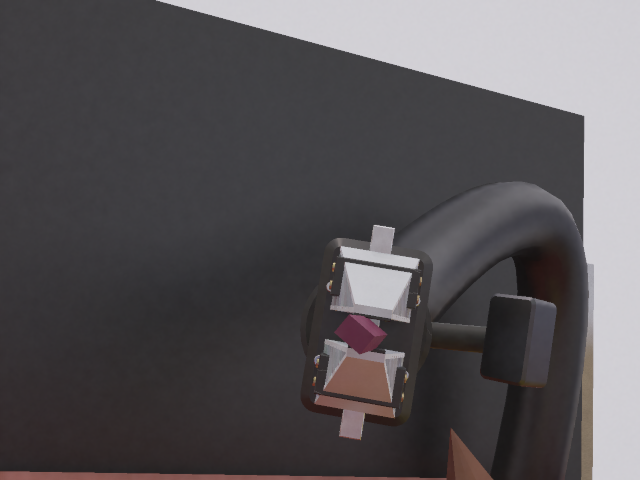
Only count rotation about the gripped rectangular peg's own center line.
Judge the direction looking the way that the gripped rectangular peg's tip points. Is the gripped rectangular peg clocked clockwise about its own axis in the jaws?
No
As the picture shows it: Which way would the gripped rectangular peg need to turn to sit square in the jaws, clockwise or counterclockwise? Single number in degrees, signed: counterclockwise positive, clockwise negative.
30.9
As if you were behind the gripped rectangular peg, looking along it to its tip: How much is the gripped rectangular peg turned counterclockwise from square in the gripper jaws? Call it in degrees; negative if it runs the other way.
30.9
